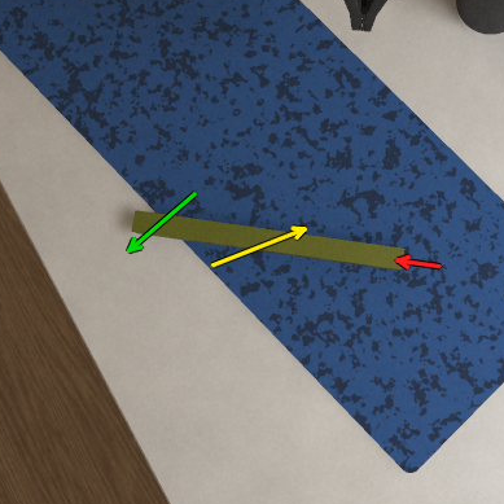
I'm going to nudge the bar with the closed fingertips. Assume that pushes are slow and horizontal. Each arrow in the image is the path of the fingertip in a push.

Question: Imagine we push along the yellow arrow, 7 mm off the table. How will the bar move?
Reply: It slides along with almost no turn.

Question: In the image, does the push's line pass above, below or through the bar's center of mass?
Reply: Through it

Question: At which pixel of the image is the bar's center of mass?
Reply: [268, 240]
